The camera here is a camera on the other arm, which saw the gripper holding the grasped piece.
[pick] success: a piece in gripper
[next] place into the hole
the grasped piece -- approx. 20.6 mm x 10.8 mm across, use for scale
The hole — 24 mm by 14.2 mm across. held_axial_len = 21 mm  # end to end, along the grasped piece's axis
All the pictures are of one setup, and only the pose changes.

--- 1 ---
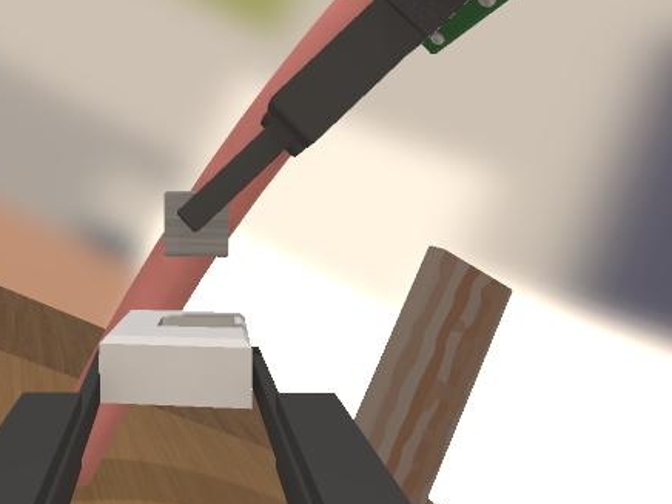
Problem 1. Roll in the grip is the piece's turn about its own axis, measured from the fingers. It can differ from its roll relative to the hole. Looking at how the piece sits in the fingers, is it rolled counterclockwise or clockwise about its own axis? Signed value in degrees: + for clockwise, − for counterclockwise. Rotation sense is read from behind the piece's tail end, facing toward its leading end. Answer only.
0.0

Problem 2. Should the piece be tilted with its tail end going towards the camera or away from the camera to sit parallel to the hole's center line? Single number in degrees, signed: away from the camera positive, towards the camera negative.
0.0
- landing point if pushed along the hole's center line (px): [196, 321]

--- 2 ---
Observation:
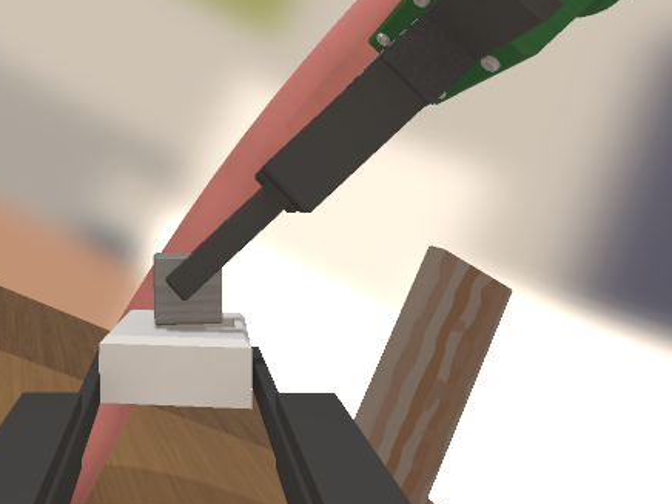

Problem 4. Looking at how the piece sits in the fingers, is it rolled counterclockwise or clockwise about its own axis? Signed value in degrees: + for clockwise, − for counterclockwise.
-10.1

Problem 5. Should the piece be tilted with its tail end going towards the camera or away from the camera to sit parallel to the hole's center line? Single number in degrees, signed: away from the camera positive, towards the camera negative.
2.3
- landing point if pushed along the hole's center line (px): [187, 324]

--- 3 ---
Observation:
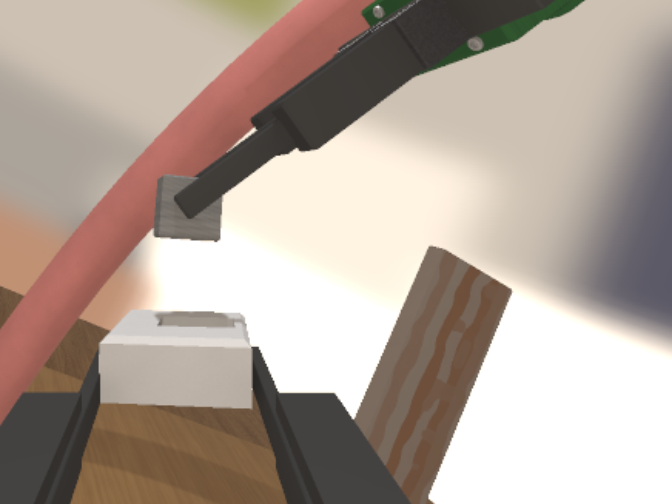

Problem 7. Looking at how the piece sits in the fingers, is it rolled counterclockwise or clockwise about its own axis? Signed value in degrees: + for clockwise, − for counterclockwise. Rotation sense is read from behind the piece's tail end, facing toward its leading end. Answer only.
-6.7

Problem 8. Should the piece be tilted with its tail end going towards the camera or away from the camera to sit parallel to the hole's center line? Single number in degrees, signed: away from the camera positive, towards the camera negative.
-4.2
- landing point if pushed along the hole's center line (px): [185, 318]

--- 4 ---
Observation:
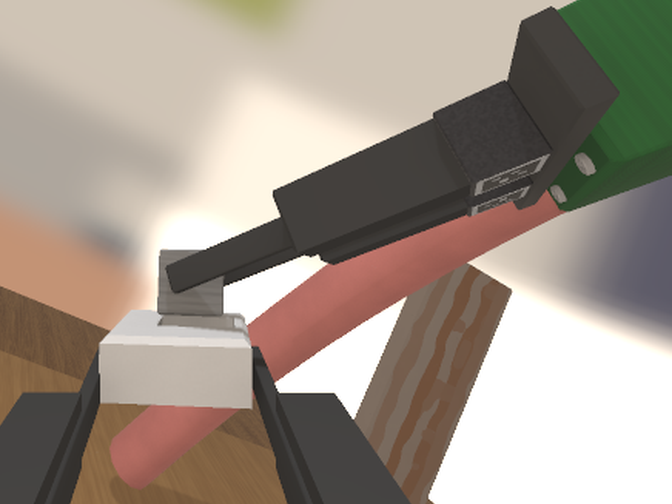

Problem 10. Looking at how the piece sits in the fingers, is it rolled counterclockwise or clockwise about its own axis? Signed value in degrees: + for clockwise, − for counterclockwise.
-20.8

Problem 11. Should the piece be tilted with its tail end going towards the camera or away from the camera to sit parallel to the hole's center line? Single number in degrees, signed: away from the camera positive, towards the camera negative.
-8.3
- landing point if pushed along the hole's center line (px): [191, 321]
